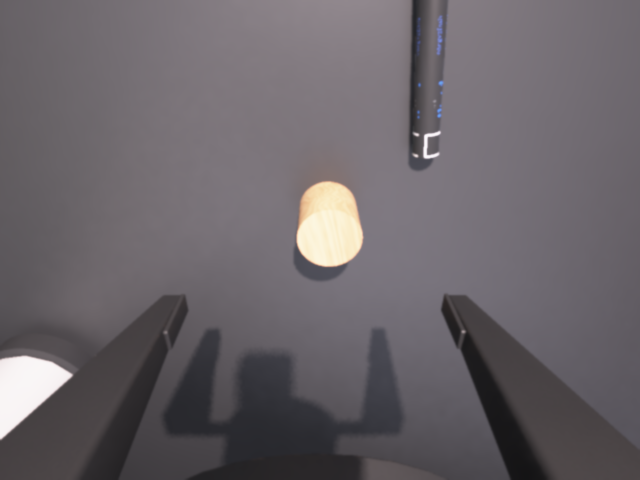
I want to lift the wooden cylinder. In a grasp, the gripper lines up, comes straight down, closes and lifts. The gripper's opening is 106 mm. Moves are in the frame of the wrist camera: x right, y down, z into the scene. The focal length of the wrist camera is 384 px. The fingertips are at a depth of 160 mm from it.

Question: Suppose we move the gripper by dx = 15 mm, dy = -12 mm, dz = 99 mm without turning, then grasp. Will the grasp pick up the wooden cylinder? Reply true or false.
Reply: false

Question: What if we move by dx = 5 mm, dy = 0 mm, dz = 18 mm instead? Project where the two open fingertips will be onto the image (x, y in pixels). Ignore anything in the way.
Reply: (211, 295) and (439, 295)

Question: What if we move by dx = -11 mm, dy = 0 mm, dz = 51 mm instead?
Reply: (198, 286) and (391, 286)

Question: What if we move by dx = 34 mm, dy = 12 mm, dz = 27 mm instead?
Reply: (276, 317) and (493, 316)

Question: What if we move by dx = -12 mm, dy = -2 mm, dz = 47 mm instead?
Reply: (194, 284) and (391, 284)
